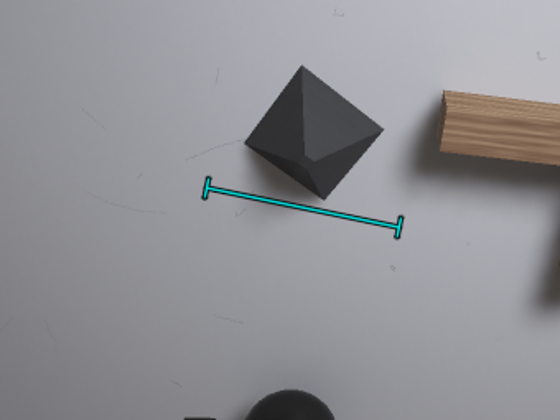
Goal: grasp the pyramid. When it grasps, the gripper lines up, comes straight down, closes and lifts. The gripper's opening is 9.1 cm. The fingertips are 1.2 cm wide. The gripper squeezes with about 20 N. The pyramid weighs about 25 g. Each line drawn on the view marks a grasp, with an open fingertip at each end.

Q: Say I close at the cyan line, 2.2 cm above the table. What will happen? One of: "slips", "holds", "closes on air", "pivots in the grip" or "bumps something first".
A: closes on air
